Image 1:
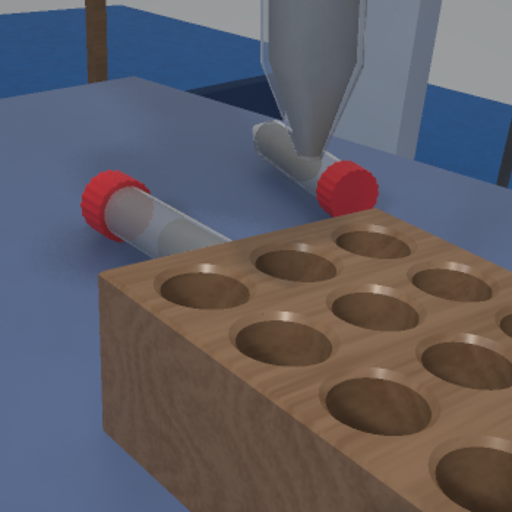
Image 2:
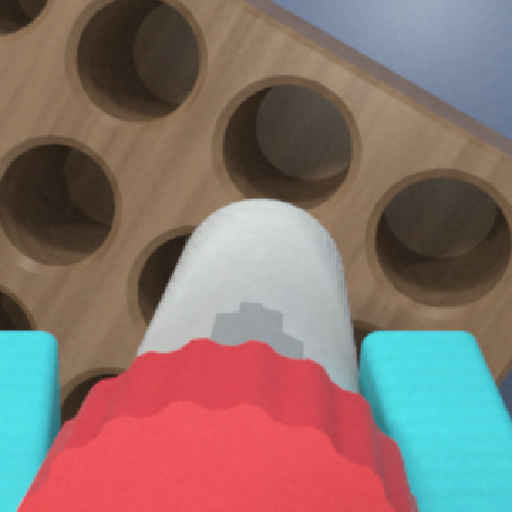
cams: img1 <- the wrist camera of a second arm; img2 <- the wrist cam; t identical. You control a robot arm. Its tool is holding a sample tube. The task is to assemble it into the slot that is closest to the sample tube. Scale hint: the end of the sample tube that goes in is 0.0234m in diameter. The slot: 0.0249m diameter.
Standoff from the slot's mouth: 43.1 mm
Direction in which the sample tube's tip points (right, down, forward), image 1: [-0.03, 0.87, 0.50]
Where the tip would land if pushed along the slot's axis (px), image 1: (292, 317)
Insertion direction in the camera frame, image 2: [0.23, -0.09, 0.97]
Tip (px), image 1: (310, 157)
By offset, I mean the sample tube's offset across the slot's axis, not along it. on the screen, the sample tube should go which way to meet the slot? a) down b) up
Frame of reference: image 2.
b
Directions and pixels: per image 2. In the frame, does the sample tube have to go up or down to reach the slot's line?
It has to go up in the frame.
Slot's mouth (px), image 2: (285, 150)
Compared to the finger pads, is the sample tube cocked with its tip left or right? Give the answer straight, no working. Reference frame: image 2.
Right
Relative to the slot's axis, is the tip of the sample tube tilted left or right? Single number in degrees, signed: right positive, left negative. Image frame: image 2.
-5
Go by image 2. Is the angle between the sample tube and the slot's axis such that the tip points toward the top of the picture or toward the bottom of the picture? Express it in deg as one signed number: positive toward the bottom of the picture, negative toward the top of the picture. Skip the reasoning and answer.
-1
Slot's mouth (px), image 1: (284, 337)
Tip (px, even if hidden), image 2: (265, 249)
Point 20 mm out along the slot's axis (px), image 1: (292, 265)
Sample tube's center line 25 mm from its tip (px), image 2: (260, 287)
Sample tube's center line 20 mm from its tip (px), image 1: (312, 68)
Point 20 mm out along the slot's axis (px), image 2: (273, 162)
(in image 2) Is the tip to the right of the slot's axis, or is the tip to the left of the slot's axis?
Right
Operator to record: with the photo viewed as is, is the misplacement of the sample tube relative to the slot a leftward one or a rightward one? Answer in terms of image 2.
Rightward
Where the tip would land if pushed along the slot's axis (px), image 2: (293, 208)
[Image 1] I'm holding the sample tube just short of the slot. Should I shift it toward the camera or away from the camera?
I should shift it toward the camera.
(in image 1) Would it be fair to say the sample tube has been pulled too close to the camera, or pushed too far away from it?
pushed
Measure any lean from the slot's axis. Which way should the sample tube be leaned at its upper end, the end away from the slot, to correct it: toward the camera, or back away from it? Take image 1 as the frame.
Toward the camera
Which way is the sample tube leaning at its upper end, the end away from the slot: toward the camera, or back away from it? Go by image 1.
Back away from it
